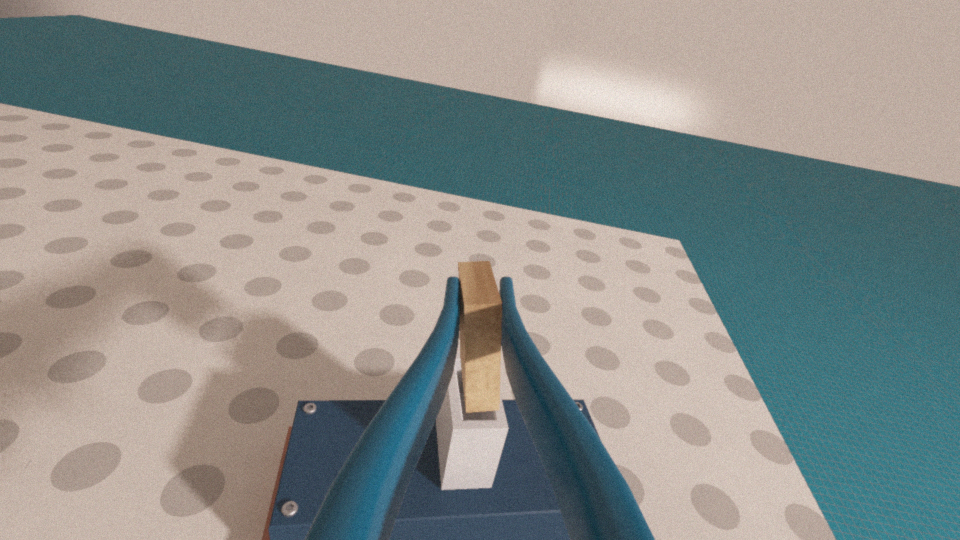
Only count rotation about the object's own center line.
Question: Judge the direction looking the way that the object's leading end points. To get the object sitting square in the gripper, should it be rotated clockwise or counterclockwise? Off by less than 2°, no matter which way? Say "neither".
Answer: Clockwise

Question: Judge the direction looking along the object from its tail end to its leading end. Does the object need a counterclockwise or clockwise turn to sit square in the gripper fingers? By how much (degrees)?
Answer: Clockwise, 6°

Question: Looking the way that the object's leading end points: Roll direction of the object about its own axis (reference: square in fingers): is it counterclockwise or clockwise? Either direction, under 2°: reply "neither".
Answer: Counterclockwise
